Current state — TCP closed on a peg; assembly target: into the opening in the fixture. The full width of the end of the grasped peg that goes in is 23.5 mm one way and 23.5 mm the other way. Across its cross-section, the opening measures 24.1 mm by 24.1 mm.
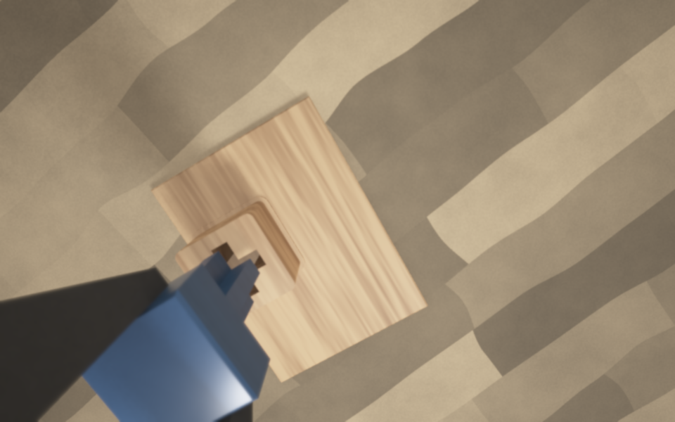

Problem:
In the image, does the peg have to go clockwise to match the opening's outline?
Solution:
Yes.

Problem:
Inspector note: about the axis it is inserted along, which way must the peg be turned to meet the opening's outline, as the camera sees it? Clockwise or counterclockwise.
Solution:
clockwise

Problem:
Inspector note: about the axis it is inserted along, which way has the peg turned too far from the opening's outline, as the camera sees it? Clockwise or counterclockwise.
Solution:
counterclockwise
